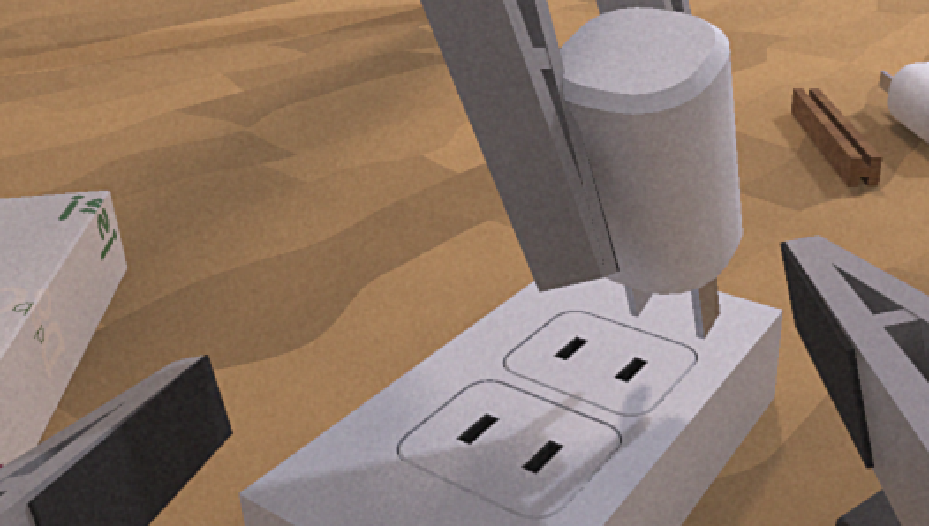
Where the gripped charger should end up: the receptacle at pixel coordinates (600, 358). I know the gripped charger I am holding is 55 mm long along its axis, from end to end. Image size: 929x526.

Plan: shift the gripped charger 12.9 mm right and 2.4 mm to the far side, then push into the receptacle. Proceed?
Not yet. That move goes the wrong way. Swing the gripped charger's rear end 8 deg right and 18 deg to the far side, pivoting on its lower end. Move the gripped charger 12.9 mm left and 2.4 mm to the far side. Then push it straight in.
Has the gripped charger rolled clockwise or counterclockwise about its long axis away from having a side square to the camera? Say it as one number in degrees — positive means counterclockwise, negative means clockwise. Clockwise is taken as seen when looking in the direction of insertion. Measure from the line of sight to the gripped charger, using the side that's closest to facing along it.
-33
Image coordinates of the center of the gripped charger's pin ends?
(675, 315)
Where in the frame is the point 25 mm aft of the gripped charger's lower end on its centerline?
(659, 209)
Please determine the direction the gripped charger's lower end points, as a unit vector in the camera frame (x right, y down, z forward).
[0.15, 0.74, 0.65]
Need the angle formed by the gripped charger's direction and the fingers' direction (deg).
42
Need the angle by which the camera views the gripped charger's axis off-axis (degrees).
41
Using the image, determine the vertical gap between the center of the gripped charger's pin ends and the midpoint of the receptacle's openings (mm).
11.0
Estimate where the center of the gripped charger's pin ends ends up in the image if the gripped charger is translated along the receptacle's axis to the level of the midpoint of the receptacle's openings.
(672, 368)
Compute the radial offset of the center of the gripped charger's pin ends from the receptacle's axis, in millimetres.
13.1
